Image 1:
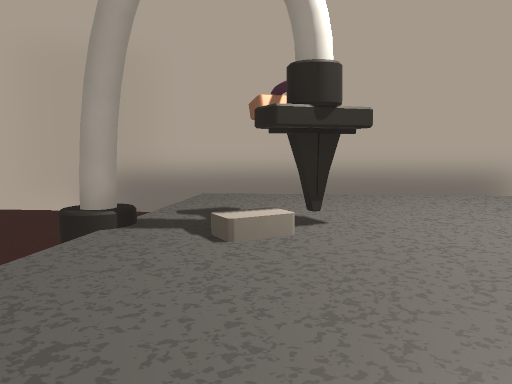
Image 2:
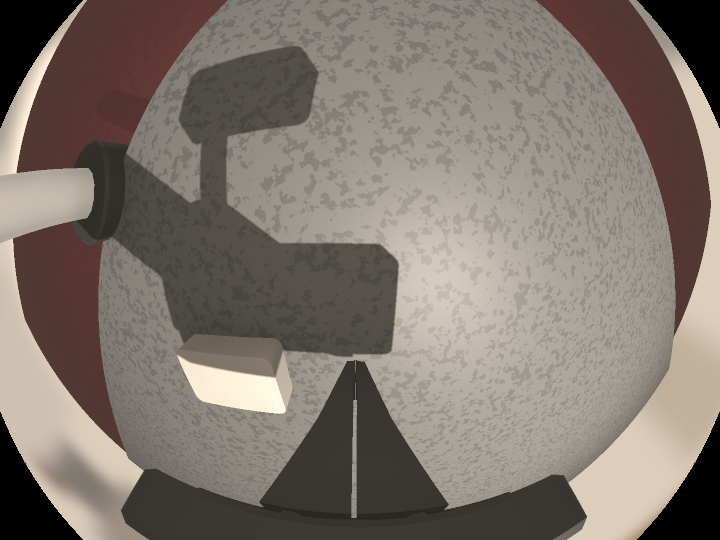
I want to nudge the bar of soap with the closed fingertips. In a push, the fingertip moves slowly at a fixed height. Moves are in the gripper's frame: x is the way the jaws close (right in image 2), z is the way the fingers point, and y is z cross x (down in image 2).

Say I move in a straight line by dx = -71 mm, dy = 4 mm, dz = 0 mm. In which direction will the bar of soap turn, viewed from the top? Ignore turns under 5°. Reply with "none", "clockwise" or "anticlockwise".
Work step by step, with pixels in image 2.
The push goes from [355, 369] to [246, 364].
In image 2, it goes mostly left.
The center of mass is at [233, 373]. Projected to the push's height, it's at [231, 378].
The push's line passes above the center of mass.
Pushing left, above the center of mass, turns it counterclockwise.
Answer: anticlockwise
